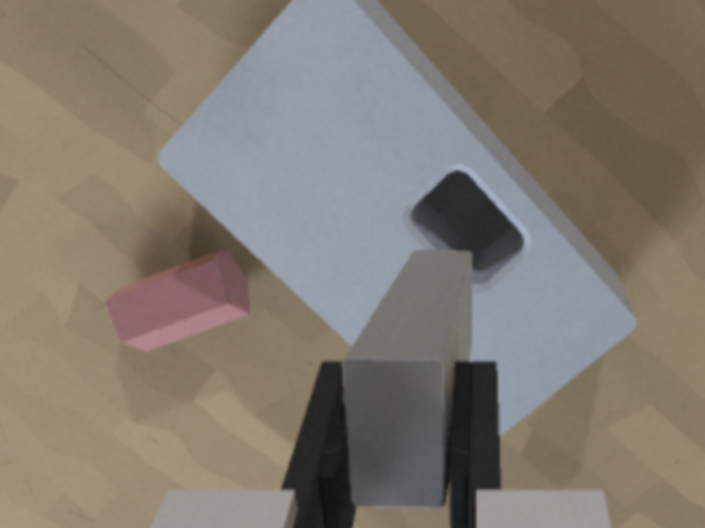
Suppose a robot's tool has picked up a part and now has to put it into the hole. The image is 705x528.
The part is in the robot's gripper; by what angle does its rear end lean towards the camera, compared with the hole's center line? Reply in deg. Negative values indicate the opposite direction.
6
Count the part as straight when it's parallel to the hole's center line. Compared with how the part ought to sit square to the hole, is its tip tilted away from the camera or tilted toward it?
Away from the camera
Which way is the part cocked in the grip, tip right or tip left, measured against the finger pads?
Right
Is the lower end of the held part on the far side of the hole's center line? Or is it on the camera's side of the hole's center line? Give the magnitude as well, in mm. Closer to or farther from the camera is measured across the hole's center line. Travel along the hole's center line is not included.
Far side, 4 mm
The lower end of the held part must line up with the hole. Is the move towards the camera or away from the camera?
Towards
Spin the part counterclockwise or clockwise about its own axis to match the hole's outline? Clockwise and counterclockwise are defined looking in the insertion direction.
Counterclockwise
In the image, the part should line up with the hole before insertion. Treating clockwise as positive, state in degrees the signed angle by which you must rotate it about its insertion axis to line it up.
-43°
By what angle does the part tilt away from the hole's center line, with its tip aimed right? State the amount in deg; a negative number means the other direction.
2
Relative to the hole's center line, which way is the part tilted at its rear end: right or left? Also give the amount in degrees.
Left, 2 deg
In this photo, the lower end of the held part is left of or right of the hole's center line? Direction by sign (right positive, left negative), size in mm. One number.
-3
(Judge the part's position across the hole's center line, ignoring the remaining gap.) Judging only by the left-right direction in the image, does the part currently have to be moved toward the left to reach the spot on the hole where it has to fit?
No
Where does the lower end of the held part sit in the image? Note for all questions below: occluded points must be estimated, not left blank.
(442, 298)
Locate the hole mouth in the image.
(467, 231)
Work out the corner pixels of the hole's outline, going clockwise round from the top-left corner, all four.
(403, 217), (458, 164), (530, 244), (476, 293)
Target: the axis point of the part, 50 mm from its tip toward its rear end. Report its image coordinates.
(418, 369)
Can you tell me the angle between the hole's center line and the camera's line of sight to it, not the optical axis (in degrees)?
15 deg
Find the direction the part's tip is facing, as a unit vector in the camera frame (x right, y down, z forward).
[0.04, -0.36, 0.93]
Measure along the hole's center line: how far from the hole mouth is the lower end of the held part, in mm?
Can't tell exactly when looking along the axis: probably 22 to 45 mm. A side view would settle it.
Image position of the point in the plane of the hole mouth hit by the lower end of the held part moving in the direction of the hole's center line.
(451, 244)
